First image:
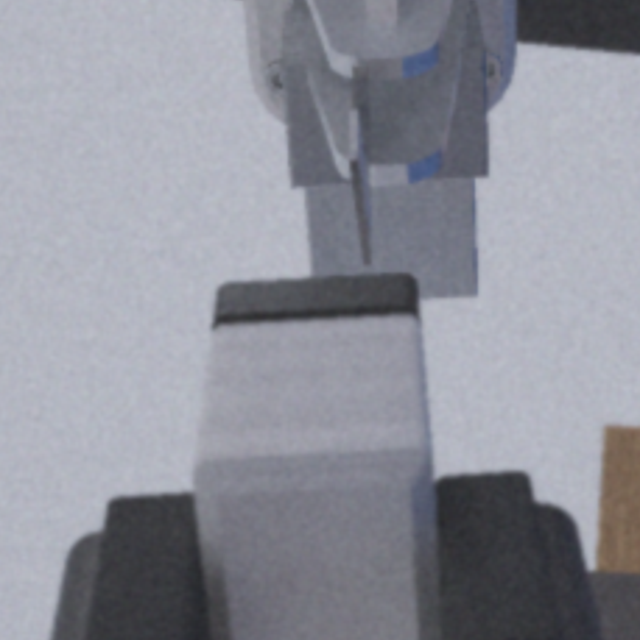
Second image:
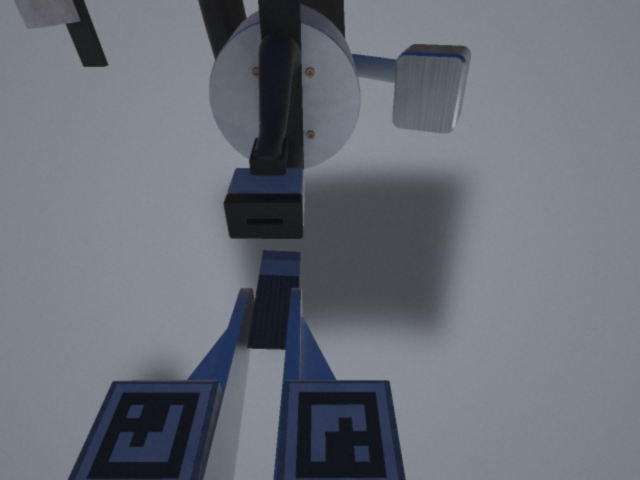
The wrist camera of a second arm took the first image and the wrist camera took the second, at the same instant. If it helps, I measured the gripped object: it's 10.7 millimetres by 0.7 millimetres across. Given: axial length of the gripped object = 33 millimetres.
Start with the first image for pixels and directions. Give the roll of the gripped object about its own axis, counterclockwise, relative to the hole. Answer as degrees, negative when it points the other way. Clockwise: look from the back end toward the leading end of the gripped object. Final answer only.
-4

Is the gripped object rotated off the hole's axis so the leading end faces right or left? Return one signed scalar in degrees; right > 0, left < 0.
-1

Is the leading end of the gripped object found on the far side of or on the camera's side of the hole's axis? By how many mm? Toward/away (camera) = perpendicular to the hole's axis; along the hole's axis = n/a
Camera's side, 7 mm

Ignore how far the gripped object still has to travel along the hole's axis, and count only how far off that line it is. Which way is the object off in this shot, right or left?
It's off to the right.

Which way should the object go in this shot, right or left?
It should go left.

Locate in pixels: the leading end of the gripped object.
(360, 213)

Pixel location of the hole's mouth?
(326, 412)

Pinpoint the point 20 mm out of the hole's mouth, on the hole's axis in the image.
(328, 282)

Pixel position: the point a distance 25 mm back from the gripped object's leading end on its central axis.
(361, 94)

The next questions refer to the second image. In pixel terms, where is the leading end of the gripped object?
(281, 252)

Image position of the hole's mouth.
(264, 221)

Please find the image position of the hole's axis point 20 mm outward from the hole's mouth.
(257, 262)

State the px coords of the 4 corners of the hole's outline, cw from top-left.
(246, 219), (282, 219), (282, 223), (247, 223)

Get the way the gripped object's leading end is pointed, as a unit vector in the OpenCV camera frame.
[-0.01, -0.61, 0.79]

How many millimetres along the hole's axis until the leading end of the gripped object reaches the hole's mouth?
19 mm

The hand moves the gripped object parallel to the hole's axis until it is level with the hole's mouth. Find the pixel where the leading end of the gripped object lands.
(286, 213)

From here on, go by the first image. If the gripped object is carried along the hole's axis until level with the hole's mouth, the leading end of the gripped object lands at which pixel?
(363, 332)
